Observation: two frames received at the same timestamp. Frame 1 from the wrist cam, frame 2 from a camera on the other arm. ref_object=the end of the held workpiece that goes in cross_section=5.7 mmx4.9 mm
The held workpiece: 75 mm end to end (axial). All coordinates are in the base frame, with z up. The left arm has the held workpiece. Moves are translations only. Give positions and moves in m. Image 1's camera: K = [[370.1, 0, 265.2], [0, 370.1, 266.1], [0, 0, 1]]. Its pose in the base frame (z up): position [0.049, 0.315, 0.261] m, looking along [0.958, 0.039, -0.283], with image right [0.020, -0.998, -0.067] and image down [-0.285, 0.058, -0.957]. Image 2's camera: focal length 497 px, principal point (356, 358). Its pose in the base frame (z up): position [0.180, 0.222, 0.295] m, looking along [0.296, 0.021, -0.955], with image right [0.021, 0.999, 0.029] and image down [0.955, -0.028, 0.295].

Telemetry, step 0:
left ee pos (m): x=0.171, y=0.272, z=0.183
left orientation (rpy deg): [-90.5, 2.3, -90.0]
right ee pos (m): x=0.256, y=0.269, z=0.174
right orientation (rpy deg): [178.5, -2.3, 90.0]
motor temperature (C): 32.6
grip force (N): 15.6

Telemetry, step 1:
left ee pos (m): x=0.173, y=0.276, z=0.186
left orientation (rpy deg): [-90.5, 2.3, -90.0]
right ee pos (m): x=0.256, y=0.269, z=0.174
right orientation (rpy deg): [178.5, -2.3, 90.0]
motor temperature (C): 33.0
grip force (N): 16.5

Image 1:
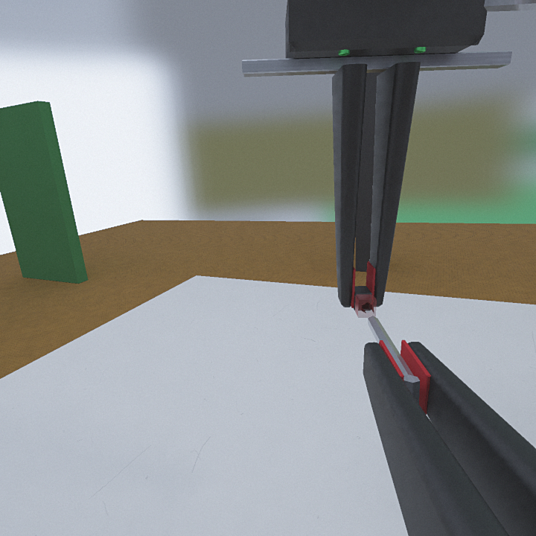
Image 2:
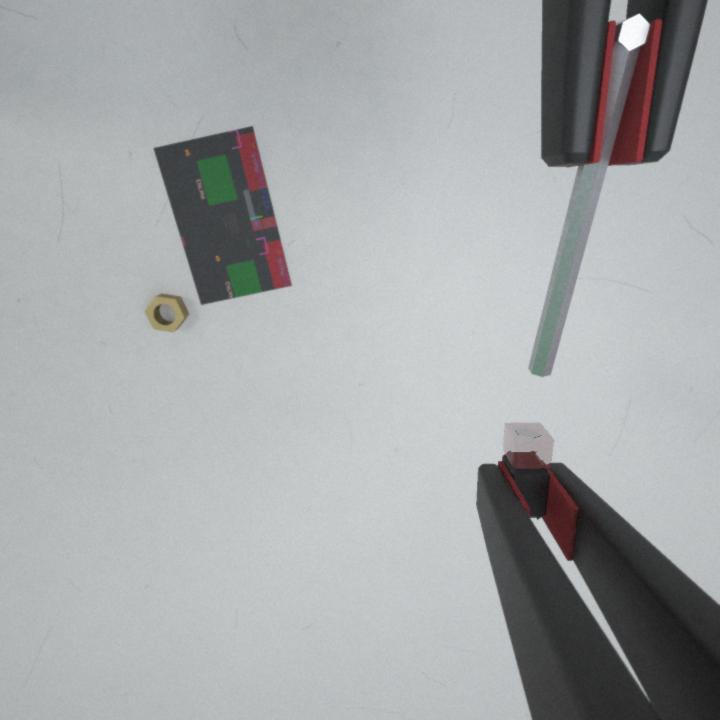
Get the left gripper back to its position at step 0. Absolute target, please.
x=0.171, y=0.272, z=0.183

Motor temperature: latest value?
33.0 C

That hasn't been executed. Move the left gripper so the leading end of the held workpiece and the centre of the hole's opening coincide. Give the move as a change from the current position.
x=0.016, y=-0.001, z=0.000

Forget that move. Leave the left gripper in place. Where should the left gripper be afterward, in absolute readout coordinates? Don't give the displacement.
x=0.173, y=0.276, z=0.186
